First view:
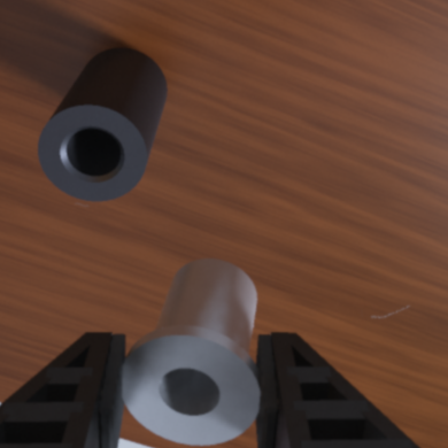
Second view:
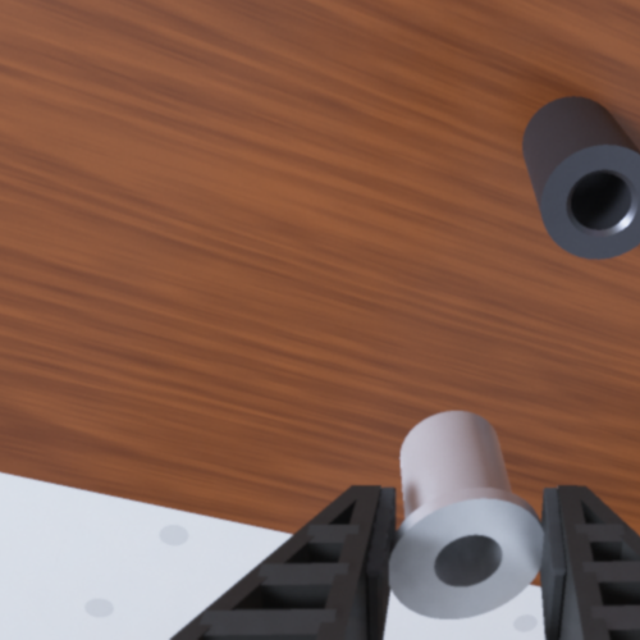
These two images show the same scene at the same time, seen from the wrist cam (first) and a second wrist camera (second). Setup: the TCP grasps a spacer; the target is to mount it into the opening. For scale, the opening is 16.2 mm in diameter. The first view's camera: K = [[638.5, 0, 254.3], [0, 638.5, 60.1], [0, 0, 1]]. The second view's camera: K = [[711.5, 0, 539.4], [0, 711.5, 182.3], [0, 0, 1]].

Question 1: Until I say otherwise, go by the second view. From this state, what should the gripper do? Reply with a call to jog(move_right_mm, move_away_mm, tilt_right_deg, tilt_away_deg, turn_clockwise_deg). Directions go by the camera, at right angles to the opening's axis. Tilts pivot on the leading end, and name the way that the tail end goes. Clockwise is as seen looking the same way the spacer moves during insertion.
jog(41.3, -2.8, -6, -2, 0)
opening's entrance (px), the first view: (92,154)
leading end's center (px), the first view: (213,295)
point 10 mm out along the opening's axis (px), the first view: (84,172)
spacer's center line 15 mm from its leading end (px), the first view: (197,359)
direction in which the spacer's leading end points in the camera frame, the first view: [0.11, -0.34, 0.93]
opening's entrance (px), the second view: (602,203)
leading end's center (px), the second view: (450,451)
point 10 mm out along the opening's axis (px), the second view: (610,219)
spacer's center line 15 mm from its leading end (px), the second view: (462,523)
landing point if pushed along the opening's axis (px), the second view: (449,251)
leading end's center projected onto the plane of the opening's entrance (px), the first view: (226,119)

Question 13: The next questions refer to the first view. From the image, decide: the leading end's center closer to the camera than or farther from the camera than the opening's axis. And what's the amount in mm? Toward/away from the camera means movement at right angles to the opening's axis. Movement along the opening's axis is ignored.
22.6 mm closer

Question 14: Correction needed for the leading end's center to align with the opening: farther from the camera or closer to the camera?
farther
